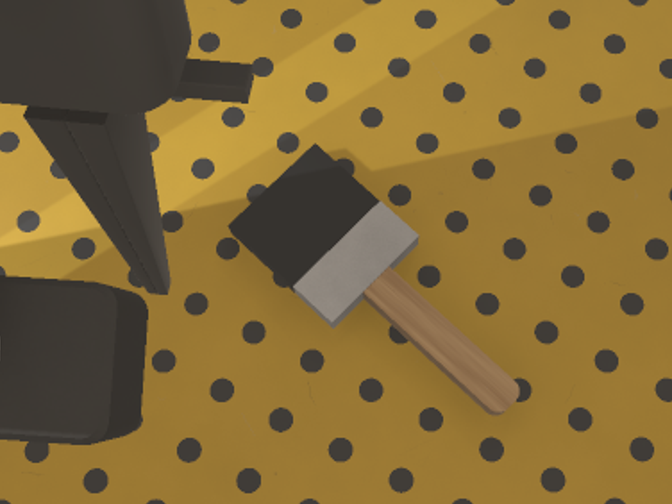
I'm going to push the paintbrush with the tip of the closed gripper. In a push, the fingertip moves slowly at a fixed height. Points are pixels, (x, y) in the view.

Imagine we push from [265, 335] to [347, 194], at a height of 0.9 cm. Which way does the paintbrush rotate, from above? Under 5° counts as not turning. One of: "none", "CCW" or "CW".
CW
